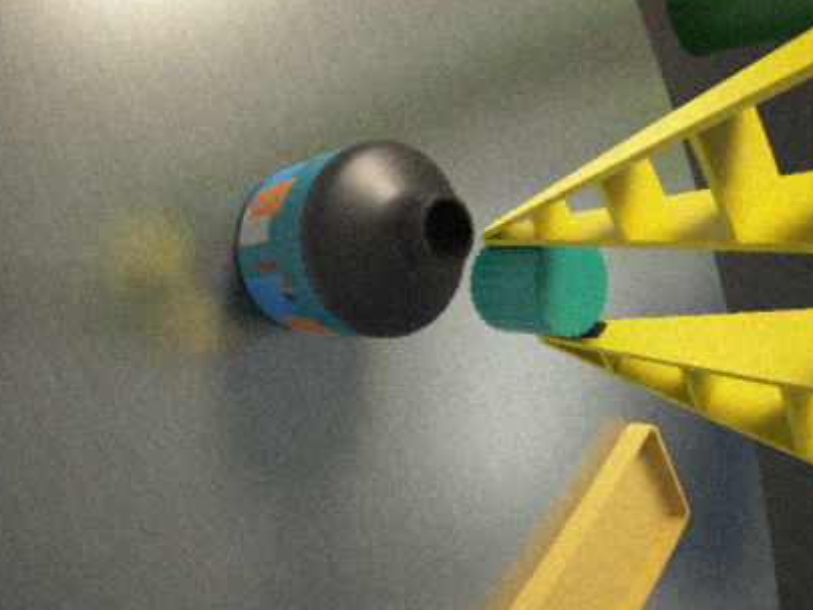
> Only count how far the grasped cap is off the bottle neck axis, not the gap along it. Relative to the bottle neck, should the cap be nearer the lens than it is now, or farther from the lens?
Nearer

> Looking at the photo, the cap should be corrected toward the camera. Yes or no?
Yes

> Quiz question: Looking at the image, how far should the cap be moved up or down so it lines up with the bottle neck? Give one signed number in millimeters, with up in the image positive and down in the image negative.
+16.2 mm

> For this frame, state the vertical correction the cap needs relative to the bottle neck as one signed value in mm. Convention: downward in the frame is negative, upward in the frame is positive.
+16.2 mm

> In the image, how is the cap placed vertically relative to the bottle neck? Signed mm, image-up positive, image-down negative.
-16.2 mm

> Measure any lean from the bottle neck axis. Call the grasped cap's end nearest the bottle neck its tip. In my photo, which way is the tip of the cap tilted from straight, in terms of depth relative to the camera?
Away from the camera
